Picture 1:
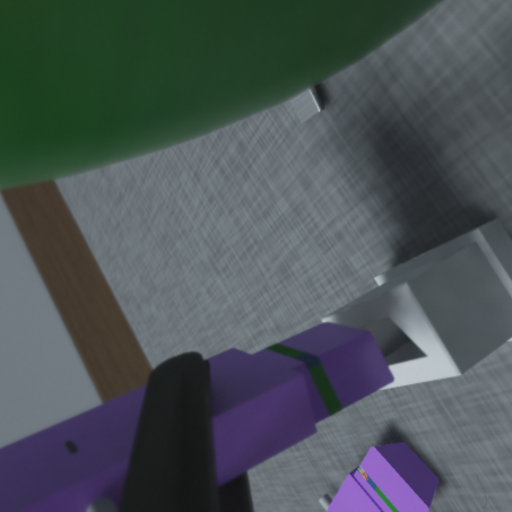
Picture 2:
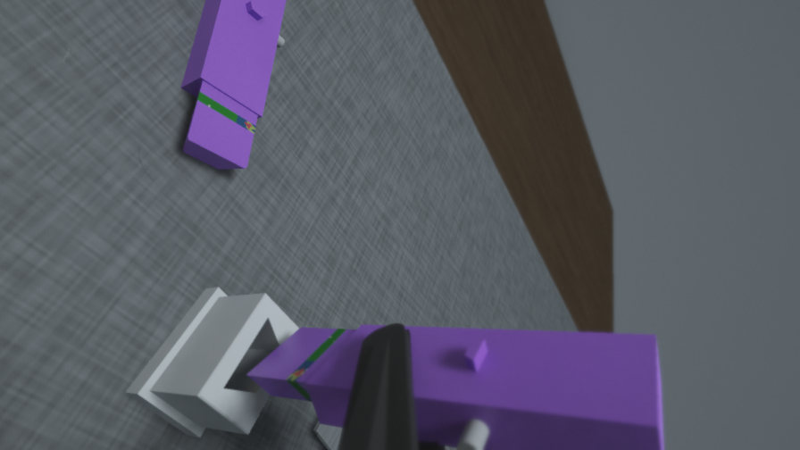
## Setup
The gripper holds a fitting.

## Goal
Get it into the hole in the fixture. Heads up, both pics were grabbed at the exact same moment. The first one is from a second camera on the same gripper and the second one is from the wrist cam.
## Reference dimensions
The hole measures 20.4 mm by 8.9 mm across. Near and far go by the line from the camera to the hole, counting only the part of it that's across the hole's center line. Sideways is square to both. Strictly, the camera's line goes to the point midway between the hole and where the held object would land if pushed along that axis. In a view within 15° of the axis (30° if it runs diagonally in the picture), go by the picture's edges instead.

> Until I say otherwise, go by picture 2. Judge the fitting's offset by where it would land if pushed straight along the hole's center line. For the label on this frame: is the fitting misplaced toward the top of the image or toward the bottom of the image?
Bottom

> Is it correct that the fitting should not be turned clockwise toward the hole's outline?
Yes

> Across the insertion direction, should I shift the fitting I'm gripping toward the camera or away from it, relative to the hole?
I should shift it toward the camera.

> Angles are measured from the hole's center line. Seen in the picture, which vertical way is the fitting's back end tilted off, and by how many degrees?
Down, 2°

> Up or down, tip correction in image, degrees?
Down 2°

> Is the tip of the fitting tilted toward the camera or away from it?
toward
